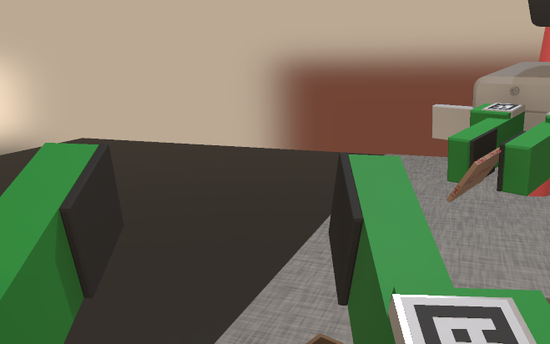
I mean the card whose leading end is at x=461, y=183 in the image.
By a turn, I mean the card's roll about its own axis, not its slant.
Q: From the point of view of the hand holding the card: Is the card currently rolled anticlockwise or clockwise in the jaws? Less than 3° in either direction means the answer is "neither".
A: Anticlockwise
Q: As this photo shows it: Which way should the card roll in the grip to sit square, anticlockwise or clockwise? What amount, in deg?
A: Anticlockwise, 32°
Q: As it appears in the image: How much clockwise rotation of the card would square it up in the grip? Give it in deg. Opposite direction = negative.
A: -32
